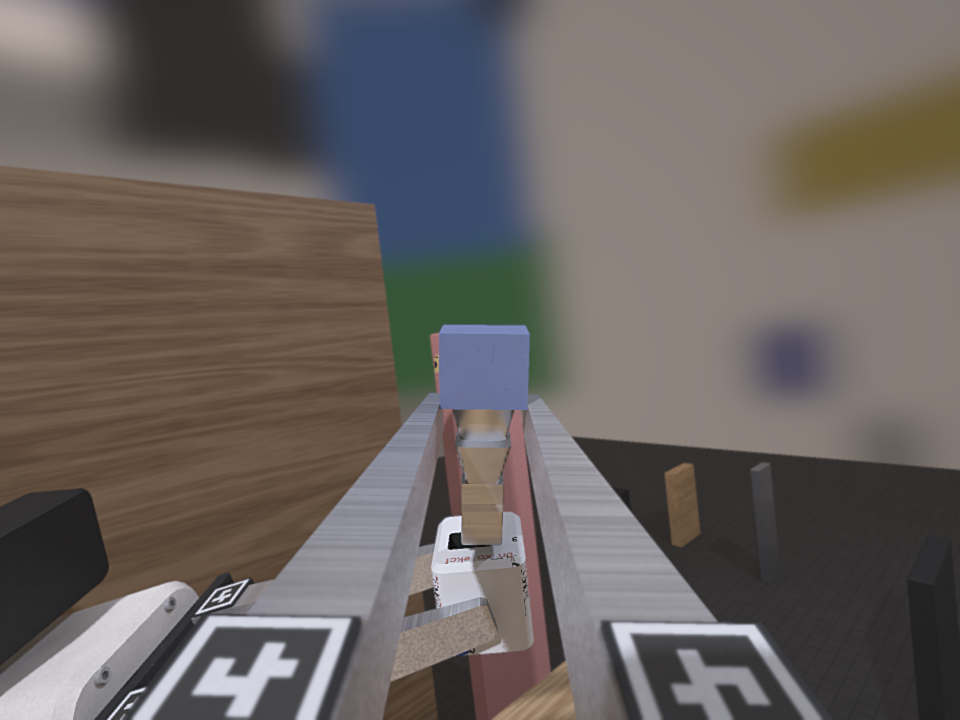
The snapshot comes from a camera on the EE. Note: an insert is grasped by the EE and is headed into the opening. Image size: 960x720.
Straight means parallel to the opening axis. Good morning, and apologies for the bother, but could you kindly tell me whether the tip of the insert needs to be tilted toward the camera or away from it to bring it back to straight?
Toward
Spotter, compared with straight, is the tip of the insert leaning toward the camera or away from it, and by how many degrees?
Away from the camera, 2.5°
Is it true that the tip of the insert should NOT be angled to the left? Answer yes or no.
yes
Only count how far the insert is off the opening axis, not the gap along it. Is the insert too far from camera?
No
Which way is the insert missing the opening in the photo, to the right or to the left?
It's missing it to the right.
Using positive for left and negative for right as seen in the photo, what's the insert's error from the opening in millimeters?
-4 mm
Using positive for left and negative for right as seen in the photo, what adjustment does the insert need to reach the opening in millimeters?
+4 mm
